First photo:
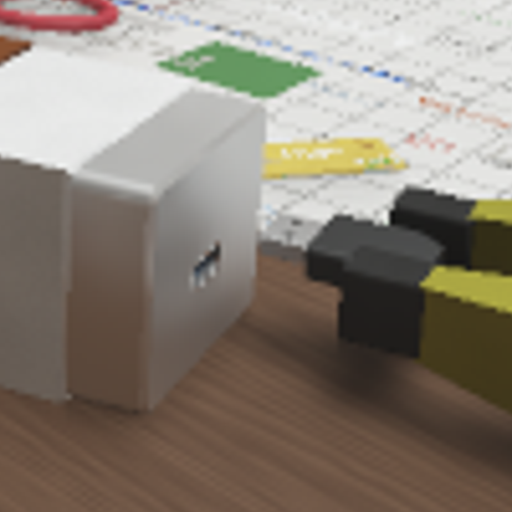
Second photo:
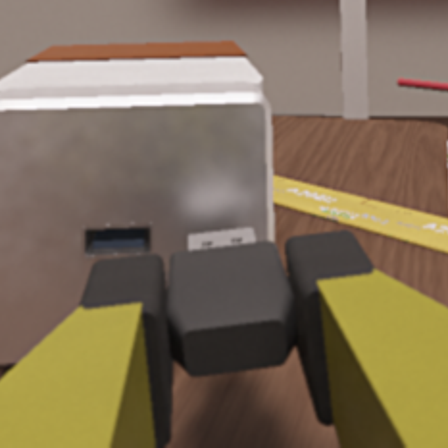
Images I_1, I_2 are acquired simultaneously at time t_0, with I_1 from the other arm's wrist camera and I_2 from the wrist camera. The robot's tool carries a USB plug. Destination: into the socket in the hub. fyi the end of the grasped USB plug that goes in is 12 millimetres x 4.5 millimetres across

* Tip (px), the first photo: (268, 232)
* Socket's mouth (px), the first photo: (206, 264)
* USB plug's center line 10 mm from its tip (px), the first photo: (311, 242)
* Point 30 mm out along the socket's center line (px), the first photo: (343, 298)
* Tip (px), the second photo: (221, 243)
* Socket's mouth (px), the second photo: (117, 240)
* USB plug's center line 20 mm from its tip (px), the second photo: (227, 290)
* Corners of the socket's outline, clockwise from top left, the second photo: (84, 229), (150, 226), (151, 252), (85, 255)
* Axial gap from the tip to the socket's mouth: 5.8 mm
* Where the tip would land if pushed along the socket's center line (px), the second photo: (219, 231)
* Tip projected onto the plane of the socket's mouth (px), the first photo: (243, 226)
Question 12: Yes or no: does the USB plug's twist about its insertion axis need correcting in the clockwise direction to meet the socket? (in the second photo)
Yes
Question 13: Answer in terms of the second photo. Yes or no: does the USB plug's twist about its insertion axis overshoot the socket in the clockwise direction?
No
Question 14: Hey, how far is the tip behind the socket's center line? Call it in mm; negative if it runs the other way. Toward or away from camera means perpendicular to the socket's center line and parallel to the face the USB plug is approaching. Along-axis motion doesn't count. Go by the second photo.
-1.6
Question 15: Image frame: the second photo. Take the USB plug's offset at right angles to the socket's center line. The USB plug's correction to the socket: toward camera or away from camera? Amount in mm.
Away from camera, 1.6 mm.
